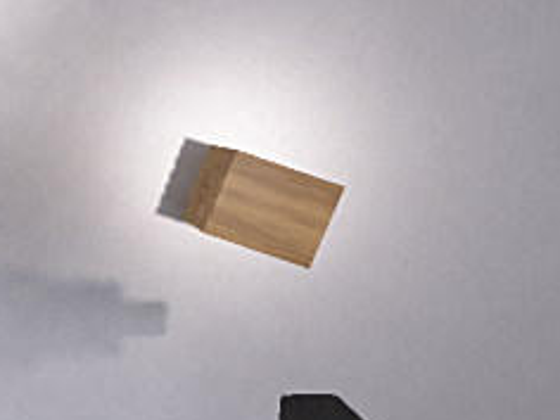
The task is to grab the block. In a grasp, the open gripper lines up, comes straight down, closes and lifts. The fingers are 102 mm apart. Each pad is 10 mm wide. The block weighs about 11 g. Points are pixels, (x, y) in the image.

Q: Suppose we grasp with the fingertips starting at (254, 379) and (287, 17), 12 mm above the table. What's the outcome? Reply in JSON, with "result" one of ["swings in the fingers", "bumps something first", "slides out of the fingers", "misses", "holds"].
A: {"result": "holds"}
